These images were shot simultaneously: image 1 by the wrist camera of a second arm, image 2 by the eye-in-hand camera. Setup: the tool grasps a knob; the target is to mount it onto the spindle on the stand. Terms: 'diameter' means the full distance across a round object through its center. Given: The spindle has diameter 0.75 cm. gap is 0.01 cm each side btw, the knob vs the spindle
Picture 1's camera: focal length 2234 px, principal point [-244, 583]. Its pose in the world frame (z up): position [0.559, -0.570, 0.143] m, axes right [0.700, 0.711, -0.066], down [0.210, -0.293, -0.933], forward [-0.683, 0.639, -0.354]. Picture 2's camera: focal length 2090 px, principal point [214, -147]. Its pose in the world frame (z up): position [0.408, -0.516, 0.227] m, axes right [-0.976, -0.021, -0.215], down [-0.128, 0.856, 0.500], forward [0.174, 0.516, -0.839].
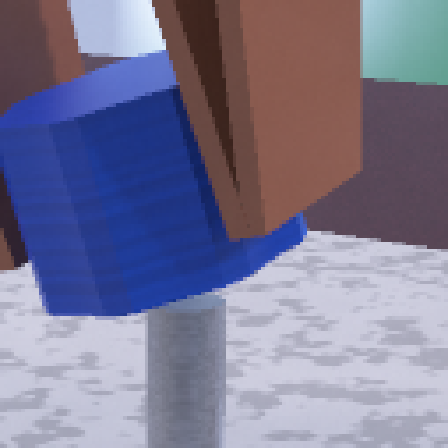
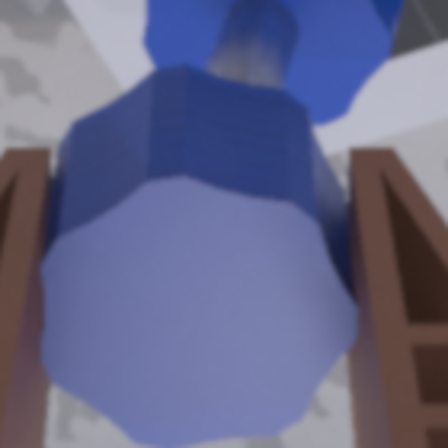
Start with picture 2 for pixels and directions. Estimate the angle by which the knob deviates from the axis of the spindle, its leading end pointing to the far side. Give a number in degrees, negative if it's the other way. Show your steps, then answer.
If it were straight, the knob would be seen about 42° from end-on
It's seen about 31° from end-on
Its back end leans 42 - 31 = 11° to the near side, so its leading end points to the far side
Final answer: 11
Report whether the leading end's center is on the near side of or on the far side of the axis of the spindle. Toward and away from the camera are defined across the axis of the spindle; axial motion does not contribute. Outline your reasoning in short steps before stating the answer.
Picture 2: leading end at [196, 194], spindle at [206, 188]
Picture 1: leading end at [174, 271], spindle at [185, 301]
Let g be the gap along the axis, d the offset away from picture 2's camera, and s the offset to the right in picture 2
s ≈ -0.6 mm
In picture 2 it looks 0.7 mm out along the axis: 0.66 g + 0.75 d = 0.7
In picture 1 it looks 2.8 mm out along the axis: 0.97 g + 0.16 d + 0.18 s = 2.8
Solving: g = 3.3 mm, d = -2.0 mm
Final answer: Near side
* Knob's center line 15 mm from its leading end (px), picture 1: [130, 117]
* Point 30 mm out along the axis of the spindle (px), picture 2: [119, 441]
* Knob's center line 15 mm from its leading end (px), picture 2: [195, 293]
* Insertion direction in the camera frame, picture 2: [0.22, -0.50, 0.84]
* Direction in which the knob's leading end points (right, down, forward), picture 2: [0.00, -0.37, 0.93]
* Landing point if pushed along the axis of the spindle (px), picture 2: [205, 169]
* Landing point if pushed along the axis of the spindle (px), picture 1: [174, 306]
